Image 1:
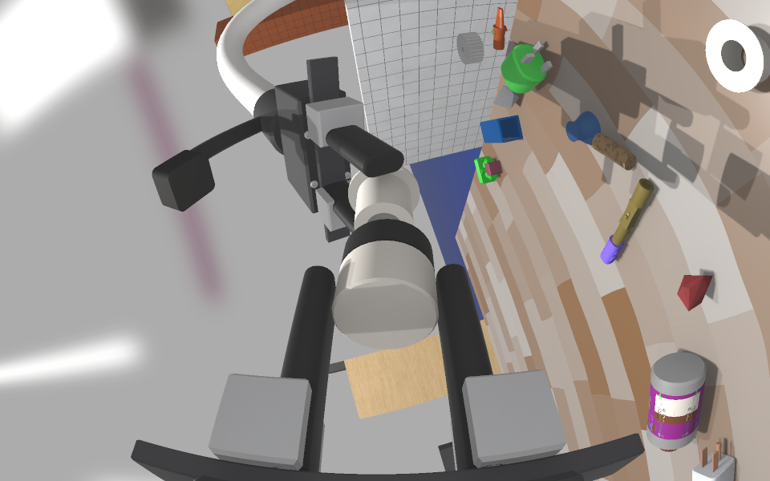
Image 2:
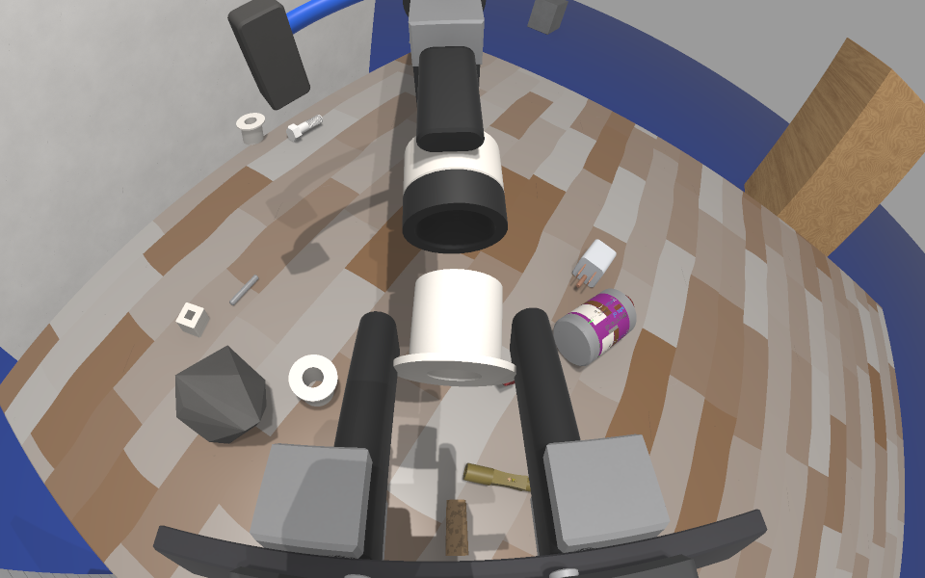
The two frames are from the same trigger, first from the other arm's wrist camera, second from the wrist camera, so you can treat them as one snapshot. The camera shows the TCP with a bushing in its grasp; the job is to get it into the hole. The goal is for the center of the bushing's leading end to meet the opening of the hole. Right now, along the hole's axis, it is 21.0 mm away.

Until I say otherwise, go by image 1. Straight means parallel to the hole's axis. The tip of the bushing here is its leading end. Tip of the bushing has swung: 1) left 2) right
2
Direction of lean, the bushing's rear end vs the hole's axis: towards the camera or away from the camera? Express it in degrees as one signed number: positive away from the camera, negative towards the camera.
-5
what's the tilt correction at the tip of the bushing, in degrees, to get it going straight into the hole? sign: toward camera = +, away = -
+5°
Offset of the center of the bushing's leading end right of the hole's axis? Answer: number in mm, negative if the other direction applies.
-2.6
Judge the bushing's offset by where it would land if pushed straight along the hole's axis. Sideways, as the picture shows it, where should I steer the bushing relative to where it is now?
Further right
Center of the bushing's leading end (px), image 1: (384, 227)
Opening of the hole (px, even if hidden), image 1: (388, 256)
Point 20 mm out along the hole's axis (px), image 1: (389, 227)
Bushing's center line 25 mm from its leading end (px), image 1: (383, 195)
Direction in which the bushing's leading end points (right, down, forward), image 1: [0.00, 0.66, -0.75]
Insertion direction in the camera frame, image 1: [-0.04, 0.59, -0.81]
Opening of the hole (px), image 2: (455, 231)
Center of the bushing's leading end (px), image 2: (458, 288)
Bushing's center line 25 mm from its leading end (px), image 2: (454, 369)
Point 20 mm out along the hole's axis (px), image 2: (457, 288)
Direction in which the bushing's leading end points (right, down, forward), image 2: [0.05, -0.92, 0.39]
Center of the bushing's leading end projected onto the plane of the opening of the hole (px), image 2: (456, 227)
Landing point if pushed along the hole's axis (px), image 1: (381, 257)
